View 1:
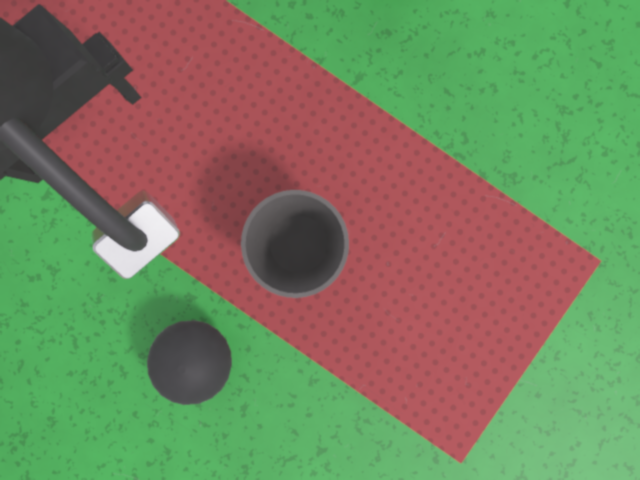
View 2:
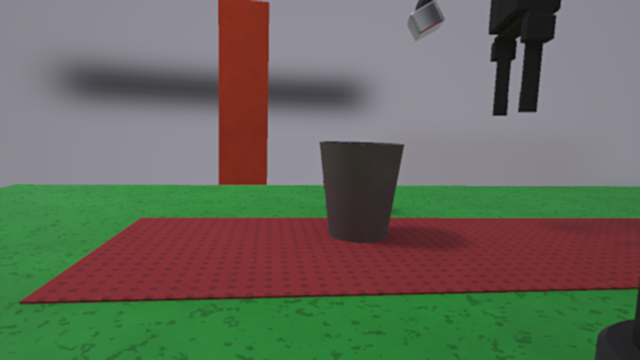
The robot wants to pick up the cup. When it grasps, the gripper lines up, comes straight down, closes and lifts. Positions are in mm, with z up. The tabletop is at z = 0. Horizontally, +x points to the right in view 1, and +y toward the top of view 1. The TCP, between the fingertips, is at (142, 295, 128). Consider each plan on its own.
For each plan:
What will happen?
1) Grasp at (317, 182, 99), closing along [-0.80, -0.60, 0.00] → The fingers miss it, and close on air.
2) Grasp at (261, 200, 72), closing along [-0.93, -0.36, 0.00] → It's held firmly, and lifts cleanly.
